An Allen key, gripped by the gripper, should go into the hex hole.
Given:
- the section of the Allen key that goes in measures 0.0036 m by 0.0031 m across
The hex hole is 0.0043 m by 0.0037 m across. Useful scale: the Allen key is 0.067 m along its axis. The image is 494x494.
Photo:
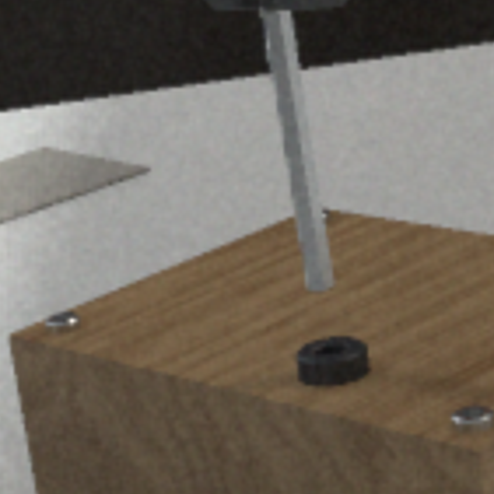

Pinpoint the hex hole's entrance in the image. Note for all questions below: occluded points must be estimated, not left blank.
[330, 348]
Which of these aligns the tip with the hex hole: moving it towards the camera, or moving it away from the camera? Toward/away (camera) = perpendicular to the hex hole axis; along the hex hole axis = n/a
Towards
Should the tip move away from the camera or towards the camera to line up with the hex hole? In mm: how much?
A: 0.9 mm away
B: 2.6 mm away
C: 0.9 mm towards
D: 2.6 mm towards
D
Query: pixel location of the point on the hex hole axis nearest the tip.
[323, 294]
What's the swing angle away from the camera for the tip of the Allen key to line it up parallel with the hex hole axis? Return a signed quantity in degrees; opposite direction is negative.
1.6
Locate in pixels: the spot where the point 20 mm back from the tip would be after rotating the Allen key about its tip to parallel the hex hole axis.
[299, 130]
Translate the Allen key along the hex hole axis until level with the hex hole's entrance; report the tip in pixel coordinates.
[328, 341]
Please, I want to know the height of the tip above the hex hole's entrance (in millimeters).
6.9
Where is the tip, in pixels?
[320, 288]
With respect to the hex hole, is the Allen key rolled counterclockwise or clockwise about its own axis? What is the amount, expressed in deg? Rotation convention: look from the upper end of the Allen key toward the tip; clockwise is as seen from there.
Unclear from this view: probably between 36.0° clockwise and 19.0° counterclockwise. I'd look again from closer, or from another side.
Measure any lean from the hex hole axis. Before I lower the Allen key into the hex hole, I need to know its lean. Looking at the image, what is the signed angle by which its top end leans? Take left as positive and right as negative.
1.6°
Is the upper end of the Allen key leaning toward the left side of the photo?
Yes
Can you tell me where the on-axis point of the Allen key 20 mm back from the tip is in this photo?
[295, 130]
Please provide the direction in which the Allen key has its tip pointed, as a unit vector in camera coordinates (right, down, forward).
[0.18, 0.94, 0.28]
